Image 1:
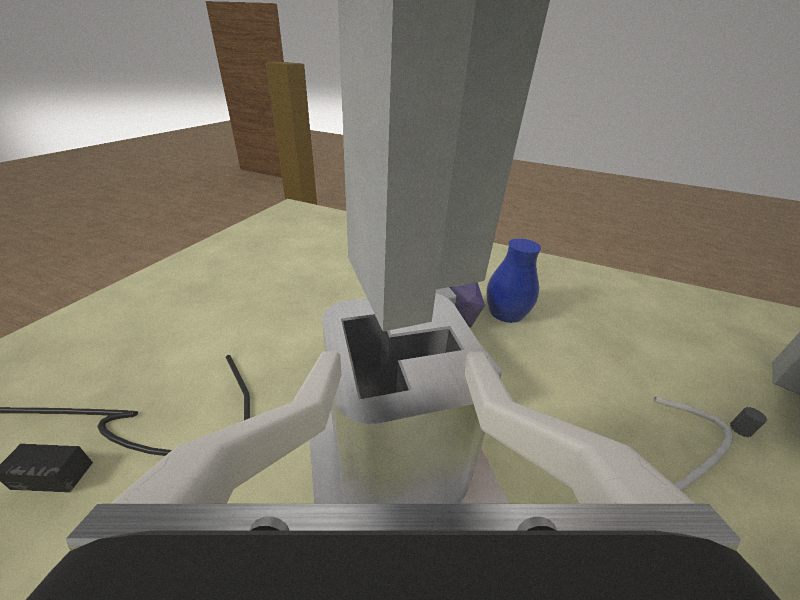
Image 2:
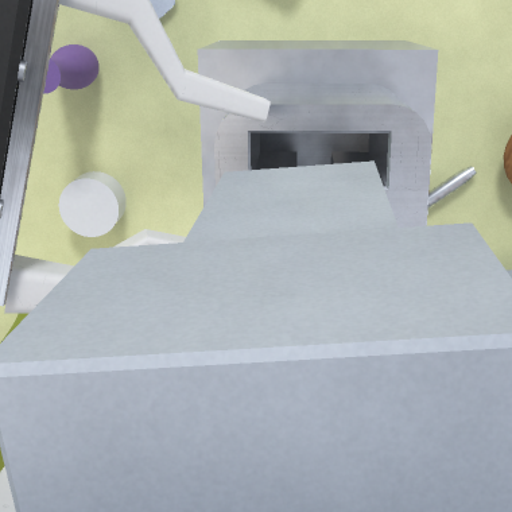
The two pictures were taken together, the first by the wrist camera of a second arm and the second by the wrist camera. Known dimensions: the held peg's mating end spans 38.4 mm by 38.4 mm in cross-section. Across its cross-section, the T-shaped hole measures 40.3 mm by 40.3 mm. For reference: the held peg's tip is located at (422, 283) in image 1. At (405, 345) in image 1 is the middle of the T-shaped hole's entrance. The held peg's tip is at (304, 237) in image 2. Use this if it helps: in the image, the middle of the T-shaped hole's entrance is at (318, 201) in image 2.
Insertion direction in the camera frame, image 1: [-0.05, 0.81, 0.58]
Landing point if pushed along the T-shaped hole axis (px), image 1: (415, 352)
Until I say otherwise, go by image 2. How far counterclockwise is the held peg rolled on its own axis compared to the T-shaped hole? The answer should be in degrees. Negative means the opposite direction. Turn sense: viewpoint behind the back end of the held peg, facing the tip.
+5
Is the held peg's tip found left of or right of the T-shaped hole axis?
Left
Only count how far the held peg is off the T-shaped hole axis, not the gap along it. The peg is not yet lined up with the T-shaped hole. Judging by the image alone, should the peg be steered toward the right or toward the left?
Toward the right
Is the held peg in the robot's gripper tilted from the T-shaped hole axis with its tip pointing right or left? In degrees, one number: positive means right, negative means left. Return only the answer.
+2
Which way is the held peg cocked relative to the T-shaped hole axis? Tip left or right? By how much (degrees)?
2° right
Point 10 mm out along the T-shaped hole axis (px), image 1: (406, 324)
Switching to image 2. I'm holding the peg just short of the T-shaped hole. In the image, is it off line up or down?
down
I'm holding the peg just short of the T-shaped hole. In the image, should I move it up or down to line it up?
up
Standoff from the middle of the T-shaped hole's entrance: 29.7 mm
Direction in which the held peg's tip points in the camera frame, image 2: [0.04, -0.35, 0.93]
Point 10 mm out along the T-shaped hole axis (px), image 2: (319, 209)
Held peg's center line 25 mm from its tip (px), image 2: (302, 266)
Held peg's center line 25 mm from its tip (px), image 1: (430, 207)
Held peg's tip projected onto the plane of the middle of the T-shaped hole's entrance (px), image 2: (303, 210)
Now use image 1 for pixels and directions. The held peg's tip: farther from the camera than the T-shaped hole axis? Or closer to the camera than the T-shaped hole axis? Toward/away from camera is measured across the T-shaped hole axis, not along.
Closer
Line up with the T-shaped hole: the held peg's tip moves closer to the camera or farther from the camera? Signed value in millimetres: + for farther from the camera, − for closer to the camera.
+3.3
